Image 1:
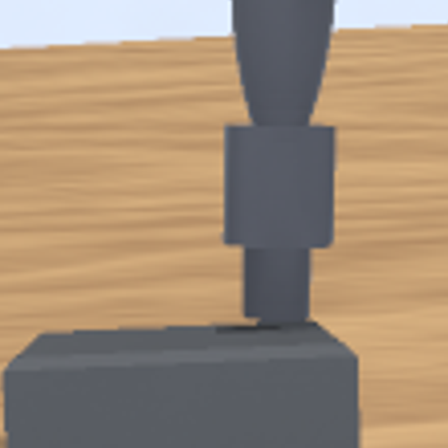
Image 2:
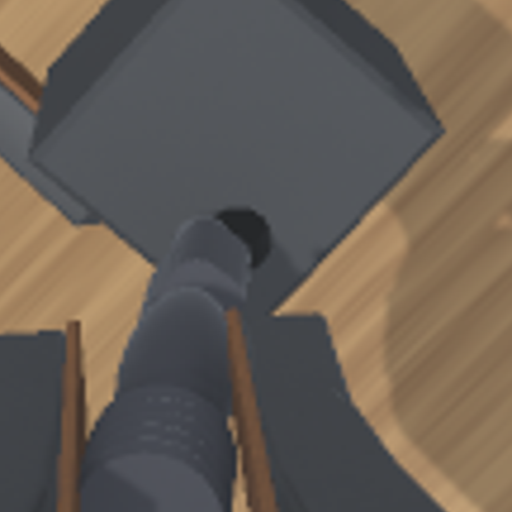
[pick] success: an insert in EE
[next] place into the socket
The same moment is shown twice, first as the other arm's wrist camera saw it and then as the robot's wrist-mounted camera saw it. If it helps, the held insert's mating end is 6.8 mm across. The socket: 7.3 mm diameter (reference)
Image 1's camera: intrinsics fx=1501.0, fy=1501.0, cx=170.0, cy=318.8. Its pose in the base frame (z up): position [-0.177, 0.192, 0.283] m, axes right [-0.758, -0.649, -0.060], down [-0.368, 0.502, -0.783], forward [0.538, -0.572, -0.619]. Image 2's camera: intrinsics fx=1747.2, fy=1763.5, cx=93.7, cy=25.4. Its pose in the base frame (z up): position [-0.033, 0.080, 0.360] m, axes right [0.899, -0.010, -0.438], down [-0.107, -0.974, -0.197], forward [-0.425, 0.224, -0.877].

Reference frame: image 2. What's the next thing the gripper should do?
Swing the insert's rear end 5° to the right, pivoting on its leading end. Shift the insert 4 mm to the right. Then slide it straight in.
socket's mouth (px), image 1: (249, 328)
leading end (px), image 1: (275, 317)
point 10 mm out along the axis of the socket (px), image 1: (244, 231)
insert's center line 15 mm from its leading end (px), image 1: (279, 168)
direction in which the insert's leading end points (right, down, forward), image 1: [-0.01, 0.99, 0.15]
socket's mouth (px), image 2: (237, 240)
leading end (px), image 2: (204, 247)
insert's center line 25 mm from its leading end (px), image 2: (185, 338)
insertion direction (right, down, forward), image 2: [0.03, -0.22, 0.98]
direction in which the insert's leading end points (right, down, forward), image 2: [0.13, -0.21, 0.97]
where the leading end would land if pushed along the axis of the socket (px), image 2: (203, 243)
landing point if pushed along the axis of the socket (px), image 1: (276, 329)
